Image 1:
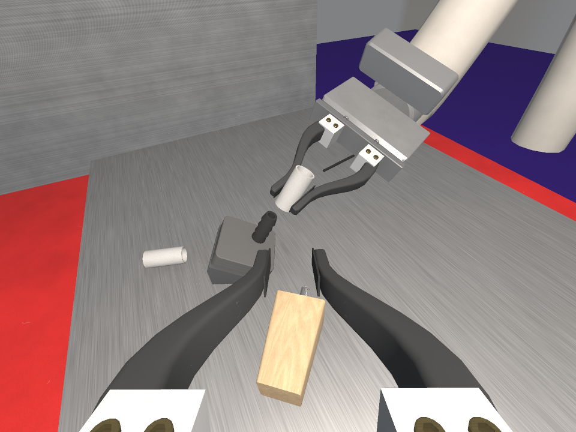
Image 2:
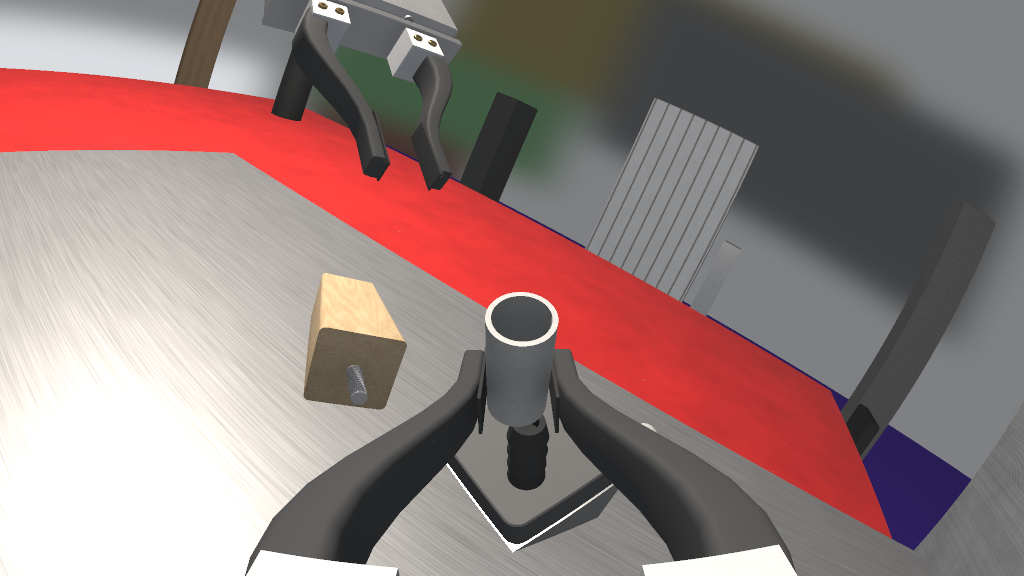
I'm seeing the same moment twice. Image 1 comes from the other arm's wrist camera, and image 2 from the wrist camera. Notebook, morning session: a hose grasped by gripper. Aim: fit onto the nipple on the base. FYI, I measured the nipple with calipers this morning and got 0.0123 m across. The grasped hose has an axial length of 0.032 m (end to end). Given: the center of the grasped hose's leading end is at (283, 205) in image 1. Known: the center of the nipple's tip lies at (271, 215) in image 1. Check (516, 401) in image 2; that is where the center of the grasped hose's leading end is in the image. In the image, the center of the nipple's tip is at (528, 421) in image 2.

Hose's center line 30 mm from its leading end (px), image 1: (303, 173)
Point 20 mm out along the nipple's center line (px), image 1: (282, 197)
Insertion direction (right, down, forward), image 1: [-0.43, 0.66, 0.61]
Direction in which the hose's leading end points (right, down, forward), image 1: [-0.47, 0.72, 0.50]
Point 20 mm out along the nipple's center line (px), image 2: (530, 372)
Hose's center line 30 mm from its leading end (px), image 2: (521, 323)
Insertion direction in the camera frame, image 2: [0.00, 0.80, 0.60]
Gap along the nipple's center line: 12.5 mm
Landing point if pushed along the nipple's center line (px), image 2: (516, 430)
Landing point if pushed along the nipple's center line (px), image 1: (277, 216)
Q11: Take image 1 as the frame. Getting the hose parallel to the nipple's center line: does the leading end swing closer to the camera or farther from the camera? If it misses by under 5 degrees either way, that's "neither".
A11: Farther
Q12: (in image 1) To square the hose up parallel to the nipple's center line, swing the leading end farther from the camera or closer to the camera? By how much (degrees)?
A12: Farther, 7 degrees
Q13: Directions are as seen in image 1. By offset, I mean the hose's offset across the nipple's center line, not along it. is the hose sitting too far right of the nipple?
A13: yes
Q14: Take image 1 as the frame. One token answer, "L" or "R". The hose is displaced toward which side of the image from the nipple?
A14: R
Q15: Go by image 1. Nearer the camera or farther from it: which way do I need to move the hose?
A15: Nearer the camera.
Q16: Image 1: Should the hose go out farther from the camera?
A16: No
